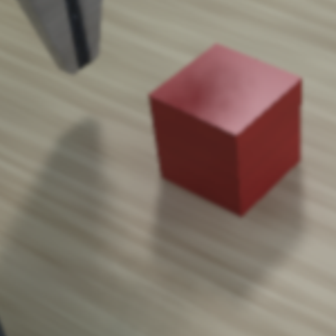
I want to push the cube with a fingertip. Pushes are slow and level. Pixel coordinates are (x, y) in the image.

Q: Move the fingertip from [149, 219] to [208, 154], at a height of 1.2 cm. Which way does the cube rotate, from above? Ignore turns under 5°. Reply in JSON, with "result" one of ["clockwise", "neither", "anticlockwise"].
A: {"result": "neither"}
